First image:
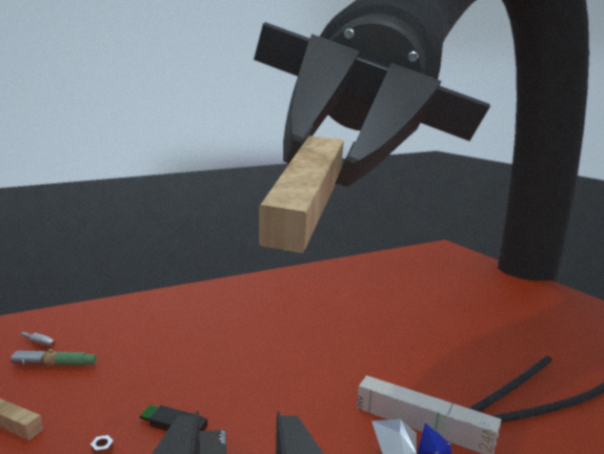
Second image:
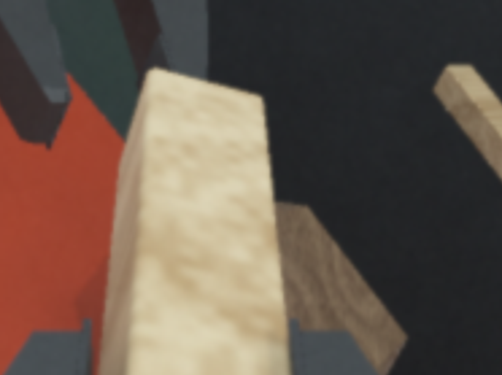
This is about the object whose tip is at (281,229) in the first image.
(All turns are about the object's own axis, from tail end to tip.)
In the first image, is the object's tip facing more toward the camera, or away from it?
Toward
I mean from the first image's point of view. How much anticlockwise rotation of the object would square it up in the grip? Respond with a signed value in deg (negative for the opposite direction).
-16
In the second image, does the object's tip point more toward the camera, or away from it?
Away
